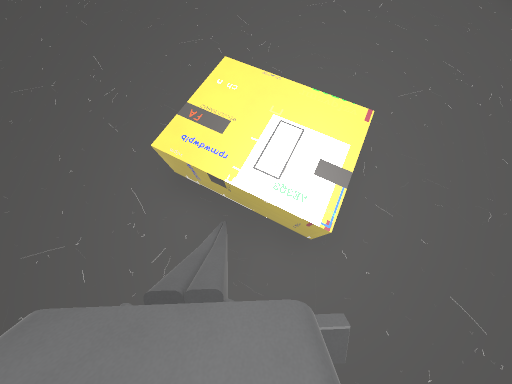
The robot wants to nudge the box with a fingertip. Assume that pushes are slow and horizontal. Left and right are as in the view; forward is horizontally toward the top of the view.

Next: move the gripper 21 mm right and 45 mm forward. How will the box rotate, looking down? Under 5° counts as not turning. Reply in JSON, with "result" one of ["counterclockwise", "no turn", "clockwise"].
{"result": "no turn"}

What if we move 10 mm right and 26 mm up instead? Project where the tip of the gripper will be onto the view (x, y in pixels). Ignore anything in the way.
[232, 222]

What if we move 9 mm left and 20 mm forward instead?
[216, 205]

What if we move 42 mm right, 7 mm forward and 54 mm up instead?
[277, 203]

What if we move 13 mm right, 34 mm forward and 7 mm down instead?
[240, 194]

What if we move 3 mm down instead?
[224, 228]
